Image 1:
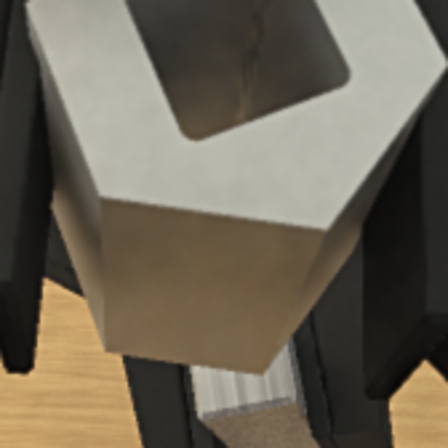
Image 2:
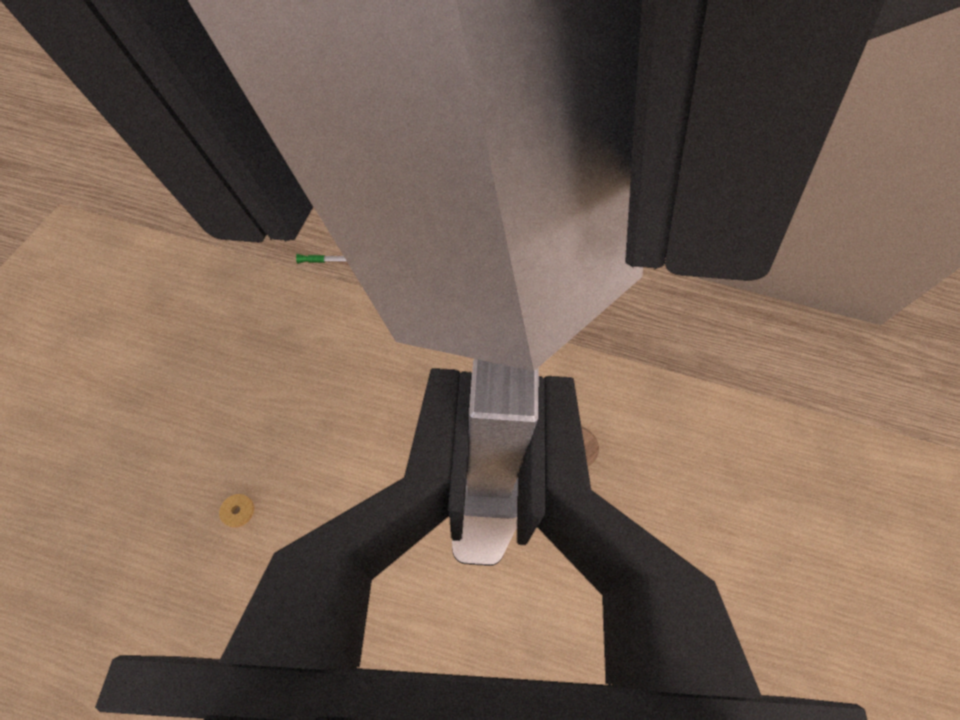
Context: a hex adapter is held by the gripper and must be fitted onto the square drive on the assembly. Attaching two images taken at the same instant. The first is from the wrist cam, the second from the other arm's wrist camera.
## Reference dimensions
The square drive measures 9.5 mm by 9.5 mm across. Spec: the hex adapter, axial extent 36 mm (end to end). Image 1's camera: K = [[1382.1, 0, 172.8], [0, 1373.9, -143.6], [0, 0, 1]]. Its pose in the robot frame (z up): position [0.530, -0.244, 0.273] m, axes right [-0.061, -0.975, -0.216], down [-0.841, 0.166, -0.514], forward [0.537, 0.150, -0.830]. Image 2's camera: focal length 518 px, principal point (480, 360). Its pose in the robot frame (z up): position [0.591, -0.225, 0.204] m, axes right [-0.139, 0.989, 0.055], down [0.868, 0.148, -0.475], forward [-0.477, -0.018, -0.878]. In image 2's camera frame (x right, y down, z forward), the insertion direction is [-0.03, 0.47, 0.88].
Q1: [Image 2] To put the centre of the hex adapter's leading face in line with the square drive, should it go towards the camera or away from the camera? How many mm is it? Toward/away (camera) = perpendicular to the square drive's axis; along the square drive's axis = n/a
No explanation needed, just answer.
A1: 3 mm away
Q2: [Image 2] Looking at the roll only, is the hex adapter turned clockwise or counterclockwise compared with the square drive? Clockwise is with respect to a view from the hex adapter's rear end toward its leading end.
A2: Counterclockwise
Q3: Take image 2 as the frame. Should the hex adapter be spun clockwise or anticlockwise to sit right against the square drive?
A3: clockwise
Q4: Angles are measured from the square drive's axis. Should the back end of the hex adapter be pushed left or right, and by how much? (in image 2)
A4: Right, 13.1°
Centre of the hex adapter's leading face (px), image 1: (201, 230)
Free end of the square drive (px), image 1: (238, 359)
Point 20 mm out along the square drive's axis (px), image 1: (200, 306)
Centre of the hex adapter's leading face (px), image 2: (502, 259)
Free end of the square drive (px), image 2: (505, 386)
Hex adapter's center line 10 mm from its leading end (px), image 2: (480, 163)
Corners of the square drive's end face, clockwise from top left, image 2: (477, 358), (534, 362), (534, 416), (473, 412)
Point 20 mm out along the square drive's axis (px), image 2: (519, 306)
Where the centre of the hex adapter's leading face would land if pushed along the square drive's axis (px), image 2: (487, 403)
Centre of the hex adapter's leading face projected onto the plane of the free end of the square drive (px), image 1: (258, 325)
